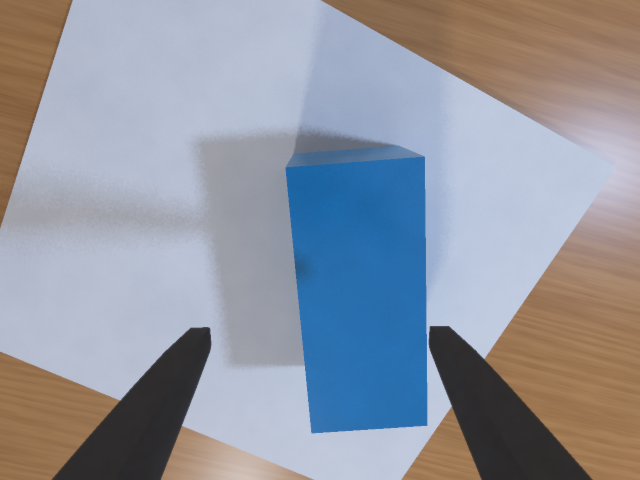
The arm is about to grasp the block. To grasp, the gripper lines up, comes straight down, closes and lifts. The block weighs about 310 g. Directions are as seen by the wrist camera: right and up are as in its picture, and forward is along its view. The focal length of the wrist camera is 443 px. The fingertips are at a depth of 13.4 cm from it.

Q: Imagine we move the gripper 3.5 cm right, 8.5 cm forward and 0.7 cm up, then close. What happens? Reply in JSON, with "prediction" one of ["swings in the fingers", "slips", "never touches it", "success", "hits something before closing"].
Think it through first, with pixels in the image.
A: Open fingertips: (324, 284) and (457, 283)
Their height above the table: 1.8 cm
Way in: a finger hits the block at (325, 323).
Answer: {"prediction": "hits something before closing"}
